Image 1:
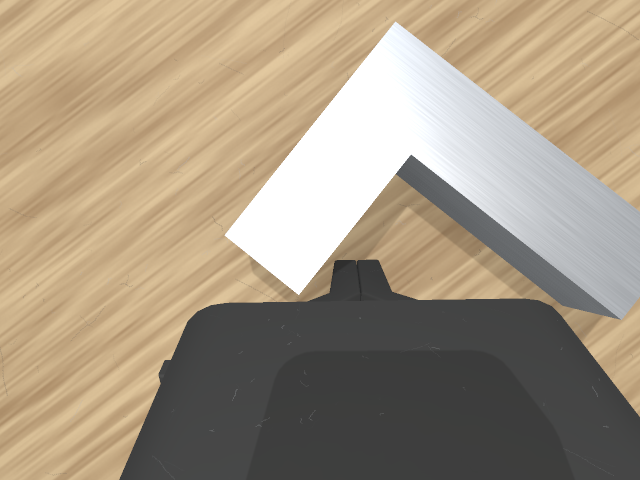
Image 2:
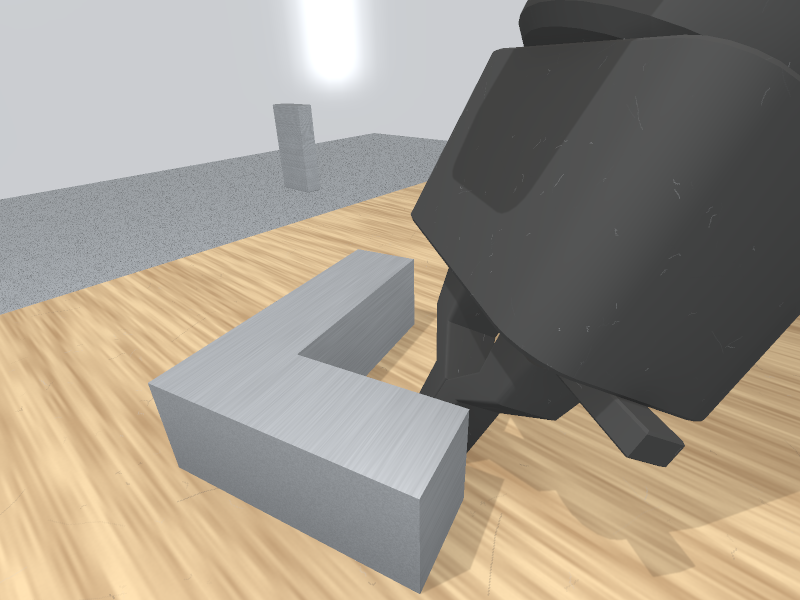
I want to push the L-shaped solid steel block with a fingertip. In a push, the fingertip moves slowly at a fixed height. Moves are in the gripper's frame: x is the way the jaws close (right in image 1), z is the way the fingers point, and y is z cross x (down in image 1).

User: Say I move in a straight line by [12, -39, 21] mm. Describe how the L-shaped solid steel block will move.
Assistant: It slides, and turns clockwise by about 20° (seen from above).
